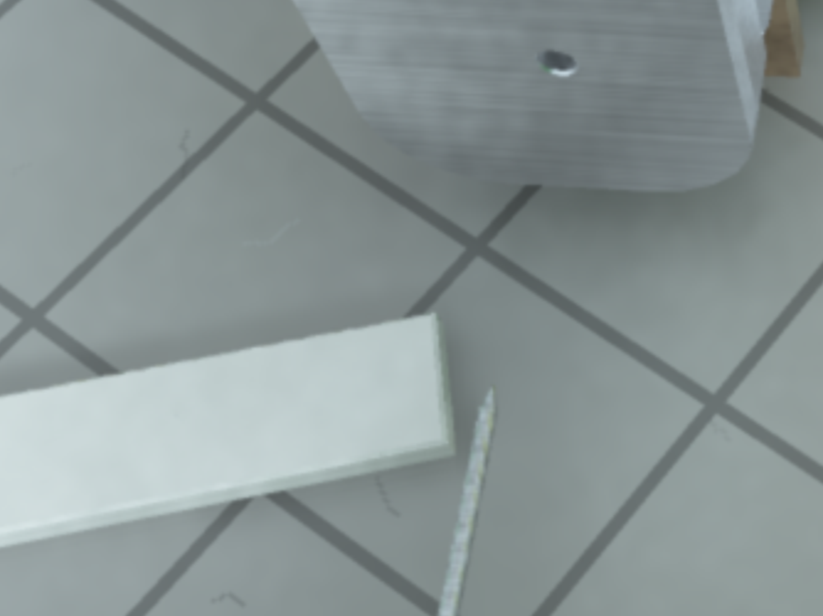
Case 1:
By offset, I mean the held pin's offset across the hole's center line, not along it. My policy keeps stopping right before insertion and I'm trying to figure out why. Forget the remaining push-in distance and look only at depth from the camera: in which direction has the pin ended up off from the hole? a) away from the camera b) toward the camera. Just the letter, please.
b
